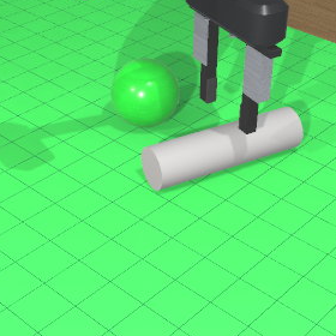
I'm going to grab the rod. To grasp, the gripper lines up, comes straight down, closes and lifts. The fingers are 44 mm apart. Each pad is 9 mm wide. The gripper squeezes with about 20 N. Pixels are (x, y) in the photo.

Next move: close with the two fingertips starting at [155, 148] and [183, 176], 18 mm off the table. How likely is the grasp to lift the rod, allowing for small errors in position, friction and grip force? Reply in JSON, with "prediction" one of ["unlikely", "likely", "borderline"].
{"prediction": "likely"}
